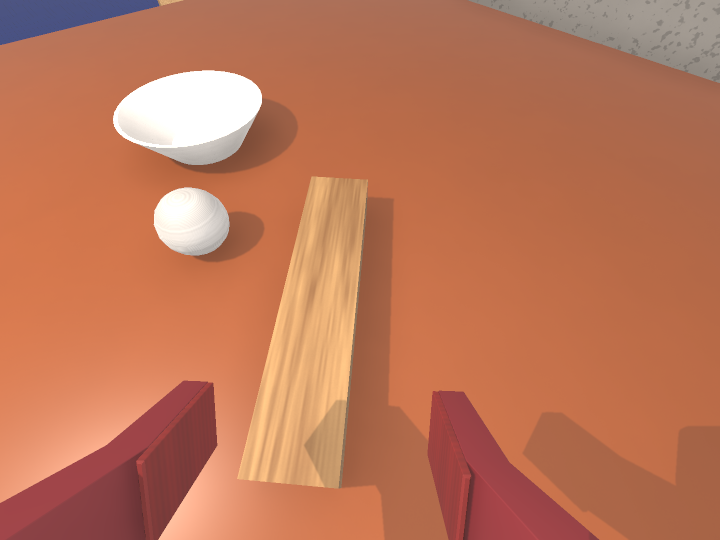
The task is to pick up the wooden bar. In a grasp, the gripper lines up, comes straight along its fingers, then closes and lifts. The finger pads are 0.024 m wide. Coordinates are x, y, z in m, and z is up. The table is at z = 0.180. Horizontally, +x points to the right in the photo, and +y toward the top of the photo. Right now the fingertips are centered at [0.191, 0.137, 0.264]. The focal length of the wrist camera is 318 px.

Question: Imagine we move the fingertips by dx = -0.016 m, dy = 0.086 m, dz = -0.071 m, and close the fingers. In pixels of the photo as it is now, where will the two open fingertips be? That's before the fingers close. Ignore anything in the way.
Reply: [263, 294] and [370, 298]

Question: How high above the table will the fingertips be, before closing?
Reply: 0.013 m

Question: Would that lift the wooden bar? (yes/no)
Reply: yes

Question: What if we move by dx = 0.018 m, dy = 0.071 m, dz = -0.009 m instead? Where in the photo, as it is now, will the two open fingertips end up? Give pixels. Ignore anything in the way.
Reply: [297, 257] and [444, 262]

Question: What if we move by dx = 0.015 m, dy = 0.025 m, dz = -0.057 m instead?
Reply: [297, 383] and [432, 388]
